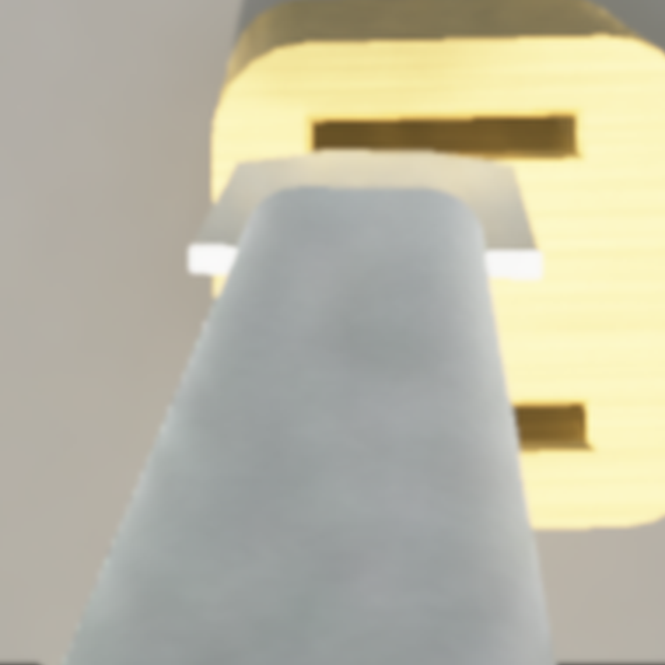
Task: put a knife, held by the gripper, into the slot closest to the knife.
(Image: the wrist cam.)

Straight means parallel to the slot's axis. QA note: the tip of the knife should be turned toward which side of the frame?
Left
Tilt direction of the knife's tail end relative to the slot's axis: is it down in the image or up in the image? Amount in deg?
up, 1.5 deg
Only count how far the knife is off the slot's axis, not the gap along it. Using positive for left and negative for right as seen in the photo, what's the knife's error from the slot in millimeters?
+7 mm
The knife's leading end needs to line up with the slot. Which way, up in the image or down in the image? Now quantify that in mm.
down, 1 mm
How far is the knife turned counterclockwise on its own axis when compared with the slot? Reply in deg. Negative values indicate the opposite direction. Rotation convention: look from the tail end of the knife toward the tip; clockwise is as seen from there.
-1.3
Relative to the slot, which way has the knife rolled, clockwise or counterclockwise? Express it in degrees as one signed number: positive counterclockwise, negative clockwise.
-1.3
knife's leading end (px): (376, 156)
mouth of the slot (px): (444, 137)
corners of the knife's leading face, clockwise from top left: (326, 150), (427, 152), (427, 161), (326, 160)
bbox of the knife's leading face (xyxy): [326, 150, 427, 161]
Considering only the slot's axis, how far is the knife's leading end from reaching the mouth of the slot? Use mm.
Hard to tell from nearly end-on: roughly 8 to 28 mm. A look from the side would help.
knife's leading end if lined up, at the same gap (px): (455, 162)
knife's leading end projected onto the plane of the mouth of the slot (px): (371, 131)
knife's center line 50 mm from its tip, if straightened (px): (409, 318)
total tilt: 3.9 deg
